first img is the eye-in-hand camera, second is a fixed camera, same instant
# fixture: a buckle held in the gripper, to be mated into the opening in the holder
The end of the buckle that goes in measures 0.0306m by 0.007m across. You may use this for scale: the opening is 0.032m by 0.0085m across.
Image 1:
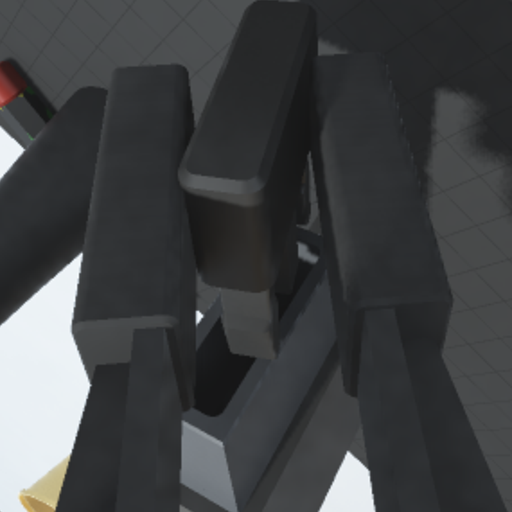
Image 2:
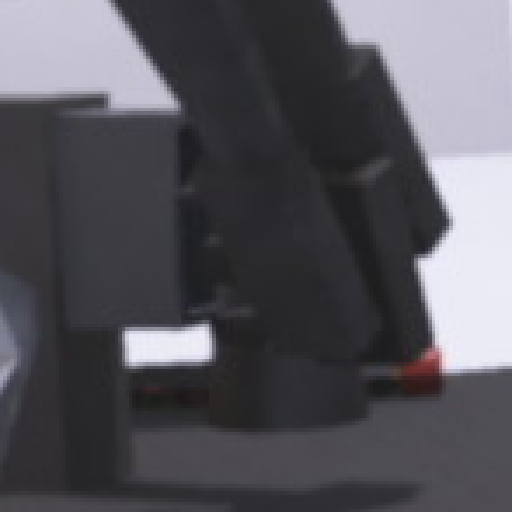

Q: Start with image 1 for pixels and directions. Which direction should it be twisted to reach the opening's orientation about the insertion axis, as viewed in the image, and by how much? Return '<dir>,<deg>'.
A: clockwise,17
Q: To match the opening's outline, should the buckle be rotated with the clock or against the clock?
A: with
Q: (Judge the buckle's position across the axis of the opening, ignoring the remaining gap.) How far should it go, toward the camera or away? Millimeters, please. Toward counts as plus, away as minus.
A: +6.0 mm
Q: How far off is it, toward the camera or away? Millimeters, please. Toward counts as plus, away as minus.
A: -6.0 mm
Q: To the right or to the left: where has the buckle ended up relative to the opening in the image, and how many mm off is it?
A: To the right, 4.0 mm
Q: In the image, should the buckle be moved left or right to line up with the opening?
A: Left
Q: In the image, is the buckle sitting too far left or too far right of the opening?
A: Right
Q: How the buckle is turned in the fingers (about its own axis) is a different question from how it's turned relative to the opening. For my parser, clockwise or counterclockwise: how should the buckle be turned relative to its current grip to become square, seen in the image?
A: counterclockwise
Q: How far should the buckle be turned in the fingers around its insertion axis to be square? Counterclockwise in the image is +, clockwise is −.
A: 16°
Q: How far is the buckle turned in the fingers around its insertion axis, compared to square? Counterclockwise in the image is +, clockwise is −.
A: -16°
